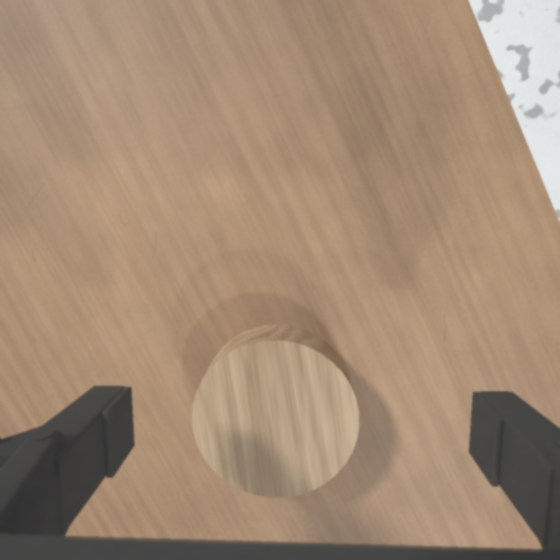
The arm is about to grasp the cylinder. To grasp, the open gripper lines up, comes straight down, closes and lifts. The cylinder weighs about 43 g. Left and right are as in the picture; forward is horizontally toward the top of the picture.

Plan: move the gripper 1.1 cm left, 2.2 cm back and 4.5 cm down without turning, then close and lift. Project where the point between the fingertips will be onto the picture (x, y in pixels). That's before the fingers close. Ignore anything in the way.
(270, 419)

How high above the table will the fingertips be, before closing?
1.7 cm

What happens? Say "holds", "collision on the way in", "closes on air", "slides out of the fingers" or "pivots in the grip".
holds
